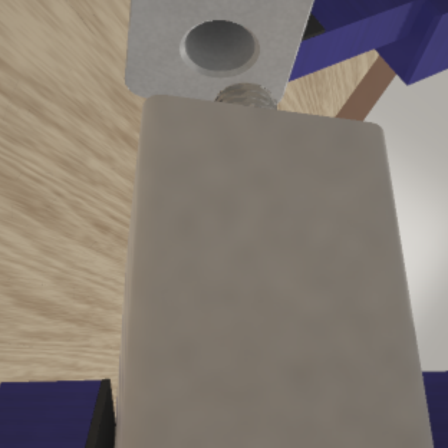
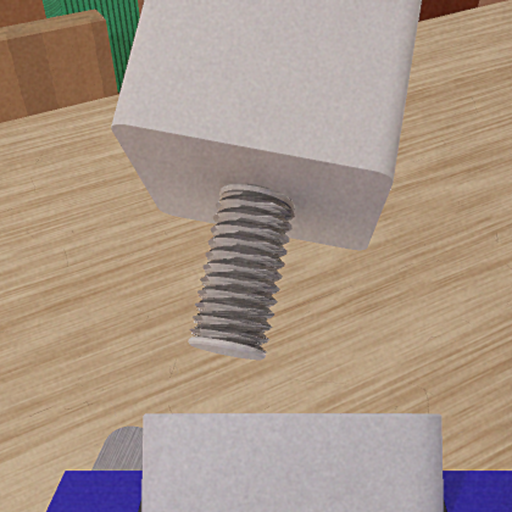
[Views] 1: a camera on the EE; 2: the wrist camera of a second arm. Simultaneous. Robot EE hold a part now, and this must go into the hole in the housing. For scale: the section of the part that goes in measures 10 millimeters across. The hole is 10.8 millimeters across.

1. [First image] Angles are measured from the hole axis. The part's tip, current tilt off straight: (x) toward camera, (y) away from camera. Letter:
y
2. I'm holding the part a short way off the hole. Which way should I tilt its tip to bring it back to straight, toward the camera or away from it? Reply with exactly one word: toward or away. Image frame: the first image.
toward
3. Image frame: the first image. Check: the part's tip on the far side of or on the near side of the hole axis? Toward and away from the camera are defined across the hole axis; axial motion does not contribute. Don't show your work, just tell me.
Far side
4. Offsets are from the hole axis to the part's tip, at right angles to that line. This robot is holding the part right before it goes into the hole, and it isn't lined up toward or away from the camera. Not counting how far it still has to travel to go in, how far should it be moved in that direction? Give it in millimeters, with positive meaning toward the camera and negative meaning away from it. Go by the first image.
+4.4 mm
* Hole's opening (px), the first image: (219, 50)
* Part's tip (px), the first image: (244, 106)
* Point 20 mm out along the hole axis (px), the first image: (220, 154)
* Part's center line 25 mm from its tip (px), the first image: (248, 225)
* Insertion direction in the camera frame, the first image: [-0.03, -0.85, 0.53]
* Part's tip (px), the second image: (226, 351)
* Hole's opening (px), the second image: (258, 413)
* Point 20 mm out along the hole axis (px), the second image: (258, 258)
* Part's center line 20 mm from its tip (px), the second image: (258, 195)
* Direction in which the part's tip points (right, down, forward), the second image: [-0.19, 0.98, -0.10]
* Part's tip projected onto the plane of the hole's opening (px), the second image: (226, 413)
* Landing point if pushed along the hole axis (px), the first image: (243, 70)
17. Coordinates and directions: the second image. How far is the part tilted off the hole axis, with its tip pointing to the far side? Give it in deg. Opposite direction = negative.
-1
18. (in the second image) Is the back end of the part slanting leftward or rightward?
It slants rightward.
